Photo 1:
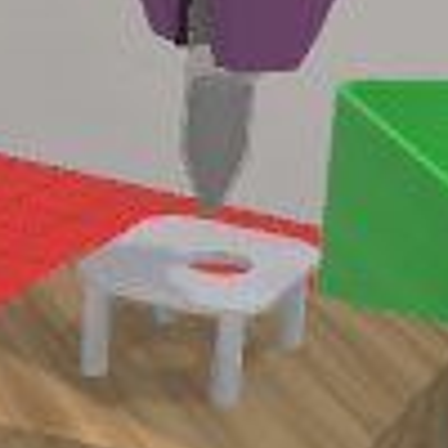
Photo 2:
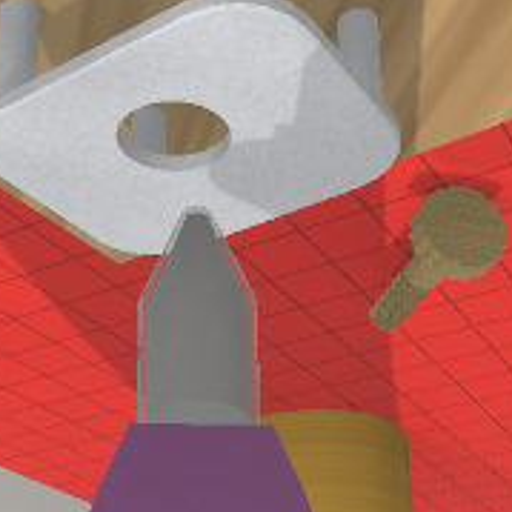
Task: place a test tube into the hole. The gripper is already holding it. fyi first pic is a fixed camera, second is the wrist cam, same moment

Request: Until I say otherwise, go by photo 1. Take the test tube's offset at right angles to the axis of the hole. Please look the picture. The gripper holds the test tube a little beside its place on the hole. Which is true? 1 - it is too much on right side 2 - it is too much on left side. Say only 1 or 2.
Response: 2

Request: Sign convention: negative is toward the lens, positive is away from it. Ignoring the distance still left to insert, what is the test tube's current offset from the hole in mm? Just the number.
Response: -1

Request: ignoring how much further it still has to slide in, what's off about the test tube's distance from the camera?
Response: it's too close

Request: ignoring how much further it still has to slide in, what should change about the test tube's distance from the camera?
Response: make it farther
